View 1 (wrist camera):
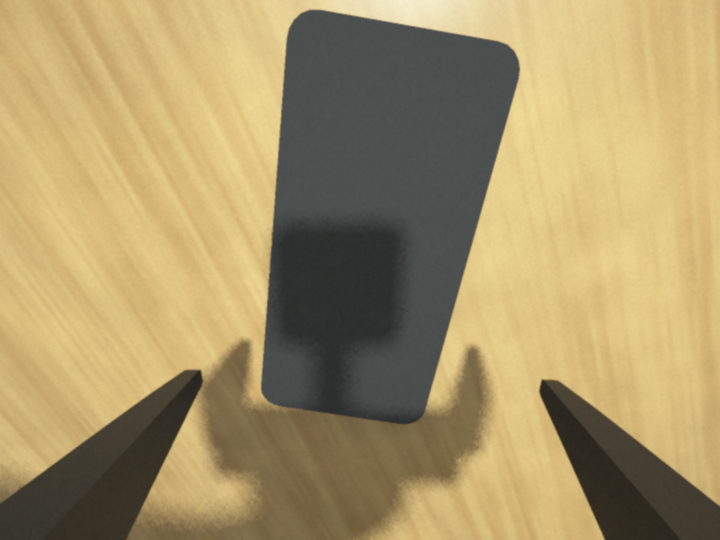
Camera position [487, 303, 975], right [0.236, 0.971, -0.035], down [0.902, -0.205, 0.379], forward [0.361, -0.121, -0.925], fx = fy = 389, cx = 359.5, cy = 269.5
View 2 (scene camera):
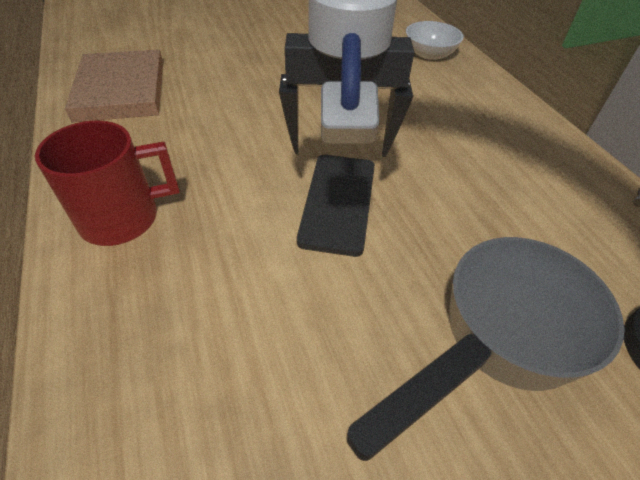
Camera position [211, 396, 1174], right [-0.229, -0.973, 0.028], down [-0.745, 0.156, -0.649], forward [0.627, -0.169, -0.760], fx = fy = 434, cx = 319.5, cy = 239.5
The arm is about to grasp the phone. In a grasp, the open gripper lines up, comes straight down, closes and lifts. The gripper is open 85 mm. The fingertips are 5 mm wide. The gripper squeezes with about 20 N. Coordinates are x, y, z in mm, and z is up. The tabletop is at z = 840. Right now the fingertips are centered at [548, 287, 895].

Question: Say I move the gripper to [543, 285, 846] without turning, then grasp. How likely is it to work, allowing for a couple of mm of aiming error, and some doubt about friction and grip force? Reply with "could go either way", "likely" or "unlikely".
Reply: could go either way

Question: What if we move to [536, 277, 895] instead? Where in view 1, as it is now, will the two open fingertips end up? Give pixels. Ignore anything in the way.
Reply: [146, 343] and [494, 352]

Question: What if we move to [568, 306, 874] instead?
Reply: [307, 374] and [579, 382]
